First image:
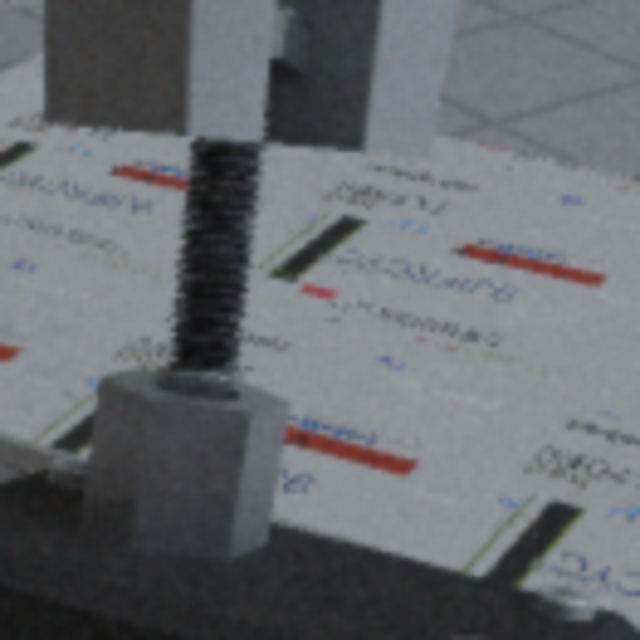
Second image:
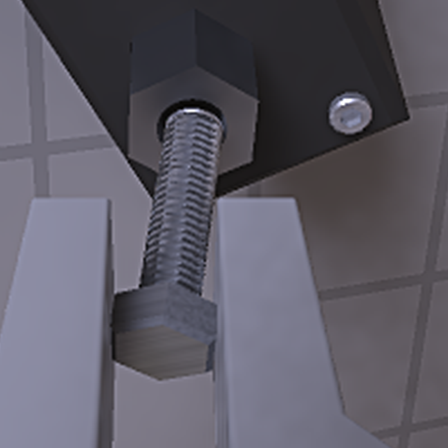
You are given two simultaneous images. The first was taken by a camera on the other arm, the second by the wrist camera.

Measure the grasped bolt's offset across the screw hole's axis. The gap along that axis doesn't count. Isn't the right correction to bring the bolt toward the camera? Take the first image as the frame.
No

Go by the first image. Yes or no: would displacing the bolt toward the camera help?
No

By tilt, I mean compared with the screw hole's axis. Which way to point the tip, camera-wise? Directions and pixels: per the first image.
Away from the camera.

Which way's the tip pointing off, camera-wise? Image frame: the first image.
Toward the camera.

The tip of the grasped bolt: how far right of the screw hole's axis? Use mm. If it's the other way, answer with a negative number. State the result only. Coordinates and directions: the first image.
0.3

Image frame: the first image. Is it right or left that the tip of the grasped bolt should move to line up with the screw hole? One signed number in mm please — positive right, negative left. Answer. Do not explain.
-0.3
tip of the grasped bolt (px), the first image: (201, 380)
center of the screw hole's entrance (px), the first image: (196, 389)
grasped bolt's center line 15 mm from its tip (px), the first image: (224, 179)
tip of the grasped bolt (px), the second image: (194, 127)
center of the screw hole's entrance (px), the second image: (192, 129)
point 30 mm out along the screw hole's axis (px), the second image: (198, 332)
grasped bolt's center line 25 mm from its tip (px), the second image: (164, 333)
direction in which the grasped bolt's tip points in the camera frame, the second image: [0.12, -0.82, 0.56]
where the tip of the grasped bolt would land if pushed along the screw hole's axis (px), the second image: (194, 122)
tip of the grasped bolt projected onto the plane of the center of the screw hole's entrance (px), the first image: (199, 391)

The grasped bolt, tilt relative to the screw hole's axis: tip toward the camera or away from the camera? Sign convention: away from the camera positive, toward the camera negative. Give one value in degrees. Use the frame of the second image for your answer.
-13

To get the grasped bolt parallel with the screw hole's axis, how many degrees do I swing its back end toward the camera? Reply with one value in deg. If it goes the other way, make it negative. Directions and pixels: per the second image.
13
